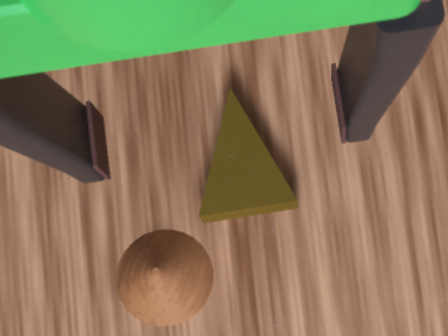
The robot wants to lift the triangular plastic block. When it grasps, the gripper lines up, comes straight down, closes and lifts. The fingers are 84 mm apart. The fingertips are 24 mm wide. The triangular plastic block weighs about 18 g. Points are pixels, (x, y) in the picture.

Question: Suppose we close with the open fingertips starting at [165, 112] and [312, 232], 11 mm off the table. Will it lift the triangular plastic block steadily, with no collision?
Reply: Yes.
